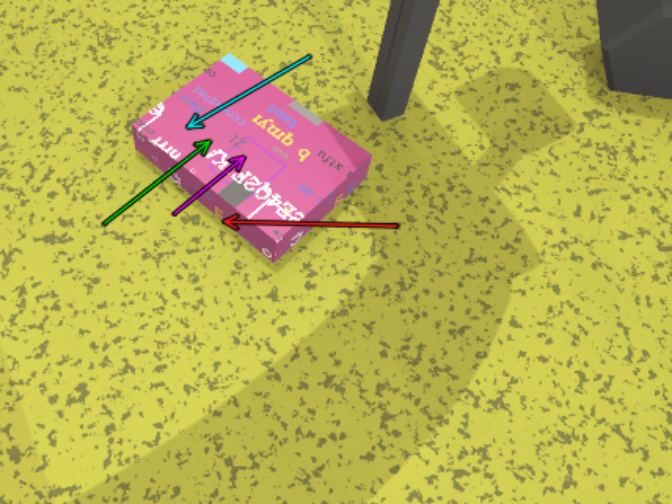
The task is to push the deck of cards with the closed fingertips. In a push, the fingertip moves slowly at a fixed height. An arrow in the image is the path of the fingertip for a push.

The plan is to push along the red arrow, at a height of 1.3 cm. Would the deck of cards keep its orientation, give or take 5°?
No

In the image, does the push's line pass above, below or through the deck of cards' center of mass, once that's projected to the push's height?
Below it

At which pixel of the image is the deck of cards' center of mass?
(250, 152)

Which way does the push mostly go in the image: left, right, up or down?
left

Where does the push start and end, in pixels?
From (396, 226) to (224, 221)
